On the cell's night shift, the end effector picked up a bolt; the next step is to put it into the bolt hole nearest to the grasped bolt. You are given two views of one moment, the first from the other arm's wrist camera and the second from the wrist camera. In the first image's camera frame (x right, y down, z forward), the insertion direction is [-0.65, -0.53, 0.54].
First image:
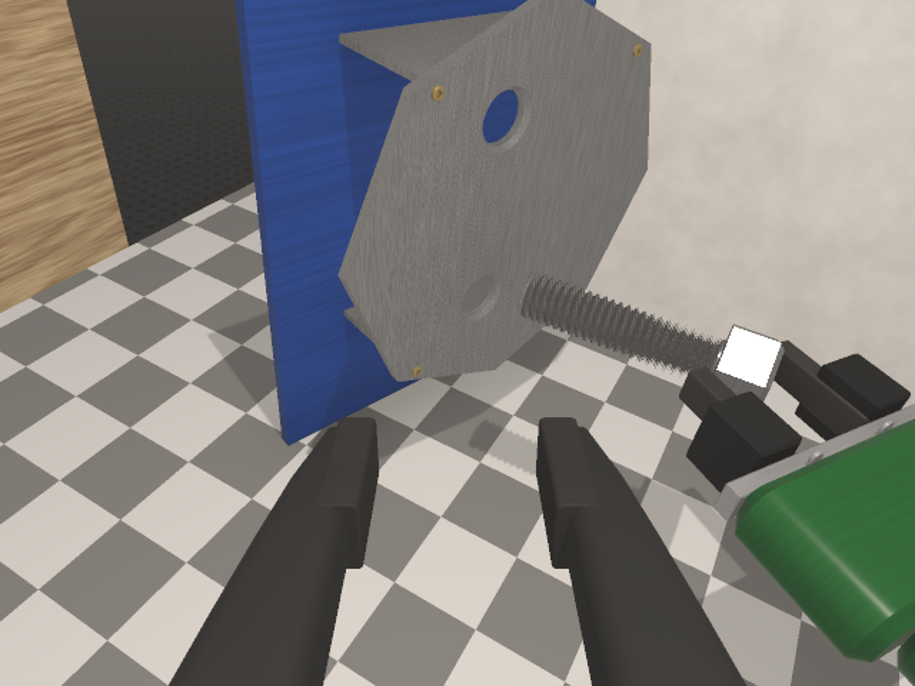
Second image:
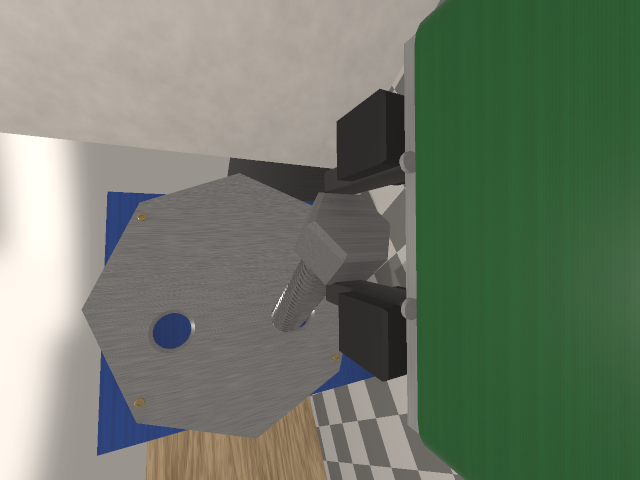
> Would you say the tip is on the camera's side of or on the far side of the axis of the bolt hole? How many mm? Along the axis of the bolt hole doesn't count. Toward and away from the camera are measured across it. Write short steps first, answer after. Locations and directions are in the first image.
The first image: tip at [527, 293], bolt hole at [481, 297]
The second image: tip at [286, 317], bolt hole at [298, 313]
Let g be the gap along the axis, d the offset away from the first image's camera, and s the offset downward in the first image
s ≈ -12.9 mm
In the first image it looks 14.2 mm out along the axis: 0.83 g + 0.55 d + 0.01 s = 14.2
In the second image it looks 2.4 mm across the axis (down is positive): -0.8 d + 0.6 s = 2.4
Solving: g = 25.7 mm, d = -12.7 mm
Final answer: camera's side, 12.7 mm
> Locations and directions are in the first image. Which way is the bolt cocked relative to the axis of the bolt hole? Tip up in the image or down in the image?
down
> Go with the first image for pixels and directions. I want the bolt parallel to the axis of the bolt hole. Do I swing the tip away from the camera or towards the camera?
away
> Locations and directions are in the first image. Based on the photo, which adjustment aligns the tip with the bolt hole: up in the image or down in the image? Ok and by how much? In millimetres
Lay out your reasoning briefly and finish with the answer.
Tip at [527, 293], bolt hole at [481, 297]
Gap along the axis ≈ 25.6 mm
Pushed straight in, it lands at [485, 264]
Its miss has a component of 29.7 px up in the image
Scale that way ≈ 2.29 px/mm
Offset = 29.7 / 2.29 = 13.0 mm
Final answer: down, 13.0 mm
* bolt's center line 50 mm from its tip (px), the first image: [645, 337]
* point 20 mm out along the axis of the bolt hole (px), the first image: [512, 321]
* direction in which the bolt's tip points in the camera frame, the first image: [-0.88, -0.36, 0.31]
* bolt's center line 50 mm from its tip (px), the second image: [312, 279]
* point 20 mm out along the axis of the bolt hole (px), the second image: [309, 312]
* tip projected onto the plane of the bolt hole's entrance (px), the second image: [274, 317]
